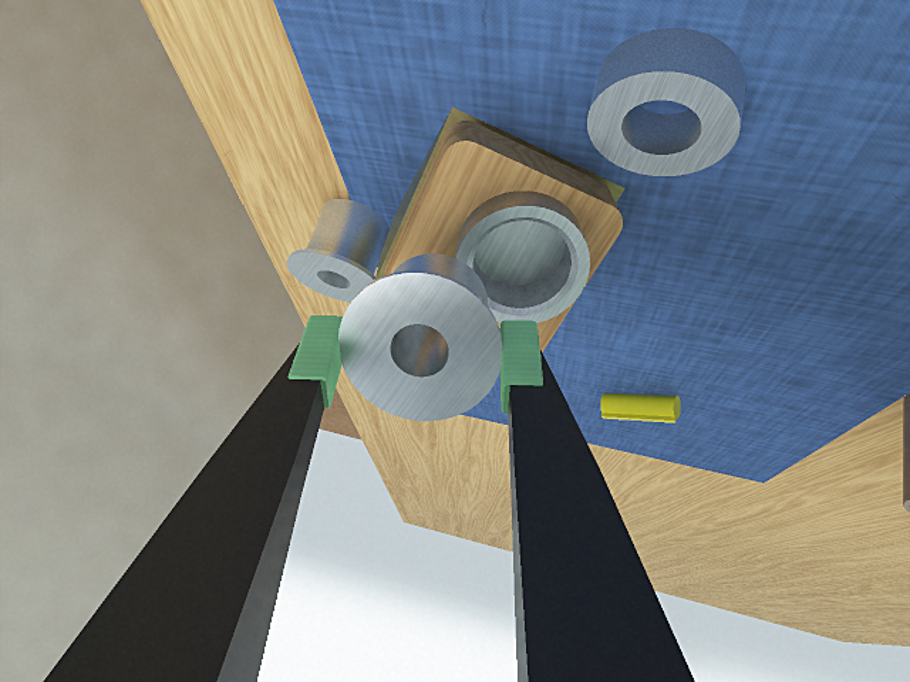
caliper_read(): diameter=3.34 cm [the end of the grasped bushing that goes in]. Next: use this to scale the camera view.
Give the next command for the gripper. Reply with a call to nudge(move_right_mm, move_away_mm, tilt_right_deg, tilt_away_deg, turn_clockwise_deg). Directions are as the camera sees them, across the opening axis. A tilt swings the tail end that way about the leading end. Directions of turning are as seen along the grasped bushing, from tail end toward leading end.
nudge(28.9, 0.1, 5, 8, 0)
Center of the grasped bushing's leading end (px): x=435, y=303
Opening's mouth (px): x=522, y=268
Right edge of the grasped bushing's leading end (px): x=488, y=303
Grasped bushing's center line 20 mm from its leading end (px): x=426, y=330
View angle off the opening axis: 28°
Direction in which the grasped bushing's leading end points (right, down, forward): [0.10, -0.44, 0.89]
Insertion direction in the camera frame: [0.01, -0.56, 0.83]
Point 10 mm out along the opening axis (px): x=524, y=283
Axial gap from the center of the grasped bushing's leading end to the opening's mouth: 21.2 mm
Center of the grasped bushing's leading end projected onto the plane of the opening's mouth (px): x=437, y=271
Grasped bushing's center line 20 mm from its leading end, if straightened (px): x=432, y=339
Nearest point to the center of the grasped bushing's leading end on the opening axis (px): x=527, y=300
